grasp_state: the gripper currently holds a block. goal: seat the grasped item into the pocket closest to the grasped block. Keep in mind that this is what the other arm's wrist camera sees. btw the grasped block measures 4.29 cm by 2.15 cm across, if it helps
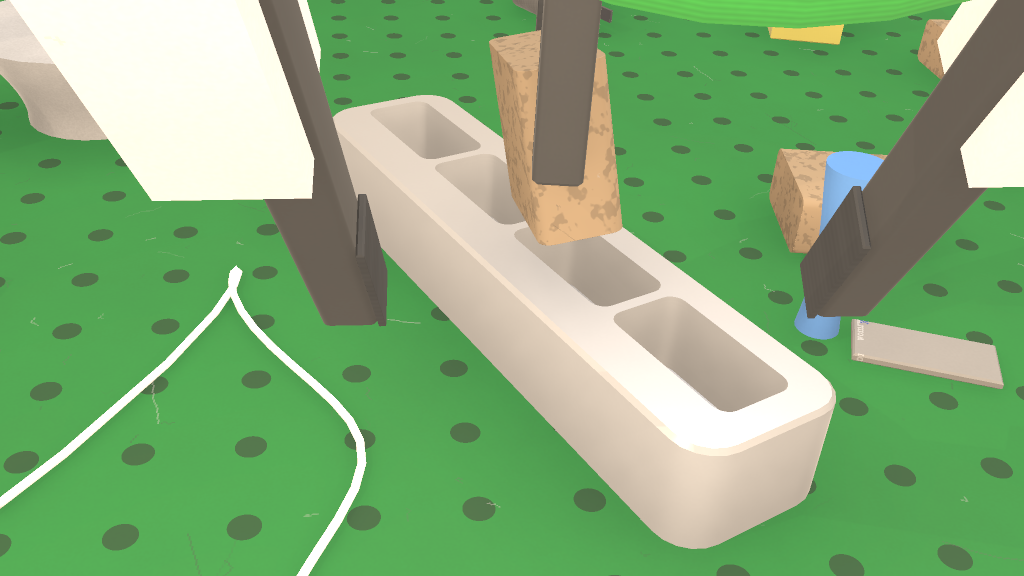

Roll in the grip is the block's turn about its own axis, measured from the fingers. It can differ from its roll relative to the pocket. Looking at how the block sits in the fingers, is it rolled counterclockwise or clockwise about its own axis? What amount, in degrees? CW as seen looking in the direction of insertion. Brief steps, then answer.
Across its leading end, its midline runs from [524, 218] to [603, 202]
Square in the fingers, that would run from [523, 215] to [604, 205]
So it's rolled about 13° counterclockwise
=> Counterclockwise, 13 degrees
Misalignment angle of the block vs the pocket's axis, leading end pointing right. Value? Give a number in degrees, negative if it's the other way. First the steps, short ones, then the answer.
Leading end at [563, 210]
10 mm back along its center line: [559, 174]
If it were straight, that would be at [566, 176]
The difference has a component of 7.9 px left
At about 3.87 px/mm, that's 7.9 / 3.87 = 2.0 mm
Its tail end leans asin(2.0 / 10) = 12° that way, so its leading end points right
=> 12
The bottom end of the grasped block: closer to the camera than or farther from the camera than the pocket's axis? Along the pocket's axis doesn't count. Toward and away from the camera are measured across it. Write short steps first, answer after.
Leading end at [563, 210], pocket at [585, 258]
Gap along the axis ≈ 17.3 mm
Pushed straight in, it lands at [558, 266]
Its miss has a component of 9.8 px closer to the camera
Scale that way ≈ 1.91 px/mm
Offset = 9.8 / 1.91 = 5.1 mm
=> Closer
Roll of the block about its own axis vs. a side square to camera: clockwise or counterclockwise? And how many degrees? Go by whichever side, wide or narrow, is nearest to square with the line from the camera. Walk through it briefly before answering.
Across its leading end, its midline runs from [524, 218] to [603, 202]
Square to the camera, that would run from [523, 215] to [604, 205]
So it's rolled about 11° counterclockwise
=> Counterclockwise, 11 degrees
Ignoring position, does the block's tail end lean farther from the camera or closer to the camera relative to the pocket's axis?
Farther
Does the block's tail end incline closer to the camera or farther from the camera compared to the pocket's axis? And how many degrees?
Farther, 7 degrees
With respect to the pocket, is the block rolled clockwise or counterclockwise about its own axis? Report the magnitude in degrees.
Clockwise, 21 degrees
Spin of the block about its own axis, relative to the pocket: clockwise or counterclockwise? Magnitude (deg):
Clockwise, 21 degrees
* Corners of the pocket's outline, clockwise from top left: [508, 232], [572, 214], [667, 287], [599, 309]
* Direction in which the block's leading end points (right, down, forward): [0.14, 0.90, 0.42]
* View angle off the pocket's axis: 59 degrees
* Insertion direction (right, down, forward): [-0.05, 0.83, 0.55]
